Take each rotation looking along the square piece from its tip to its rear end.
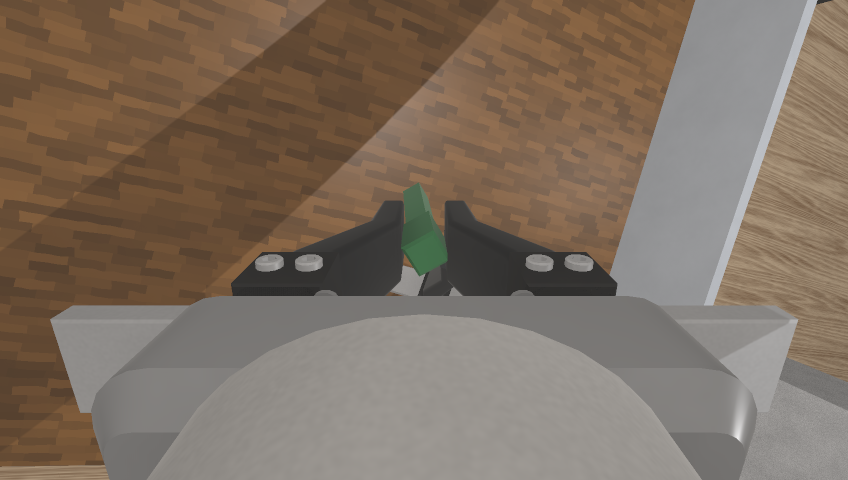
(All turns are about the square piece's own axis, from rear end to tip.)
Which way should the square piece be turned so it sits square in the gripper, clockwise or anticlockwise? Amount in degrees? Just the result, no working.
29° anticlockwise
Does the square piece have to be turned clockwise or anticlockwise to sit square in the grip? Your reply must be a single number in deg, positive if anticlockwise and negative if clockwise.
29
